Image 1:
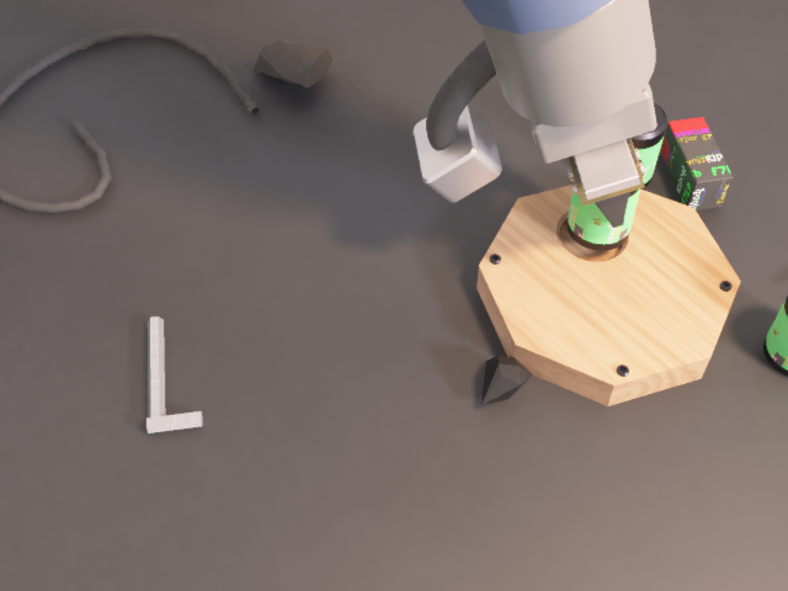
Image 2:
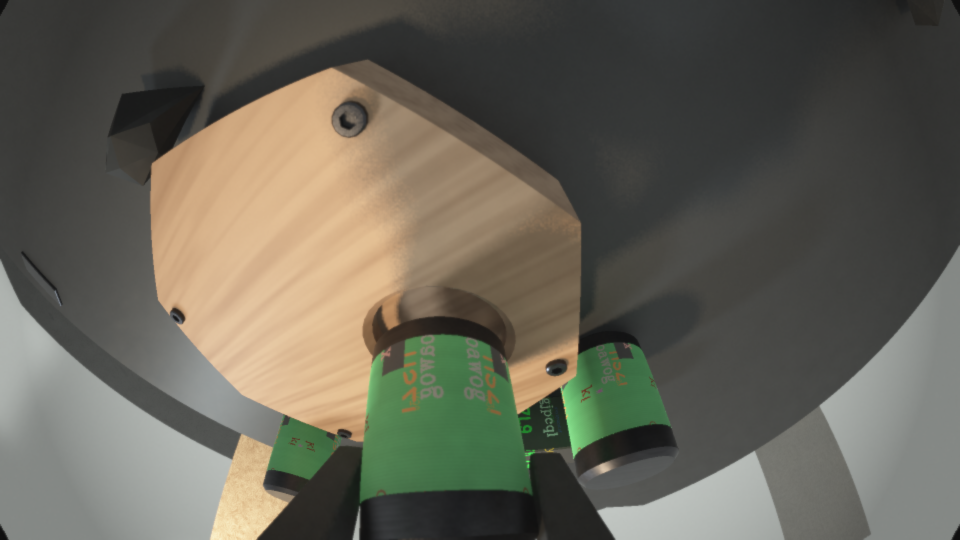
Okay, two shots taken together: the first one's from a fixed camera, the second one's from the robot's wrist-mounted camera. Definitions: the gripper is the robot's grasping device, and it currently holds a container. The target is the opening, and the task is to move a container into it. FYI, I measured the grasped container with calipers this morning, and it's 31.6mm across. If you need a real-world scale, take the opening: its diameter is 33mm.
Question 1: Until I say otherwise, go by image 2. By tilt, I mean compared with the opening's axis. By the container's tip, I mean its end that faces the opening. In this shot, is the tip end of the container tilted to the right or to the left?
It's tilted to the left.

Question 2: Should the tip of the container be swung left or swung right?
It should be swung right.

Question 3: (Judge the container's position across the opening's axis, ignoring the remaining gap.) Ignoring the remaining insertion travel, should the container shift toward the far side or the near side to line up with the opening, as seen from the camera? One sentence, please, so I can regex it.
It should shift toward the near side.

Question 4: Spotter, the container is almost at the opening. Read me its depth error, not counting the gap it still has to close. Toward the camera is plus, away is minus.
-2.4 mm

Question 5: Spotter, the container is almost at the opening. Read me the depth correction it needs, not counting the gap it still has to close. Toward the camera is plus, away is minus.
+2.4 mm
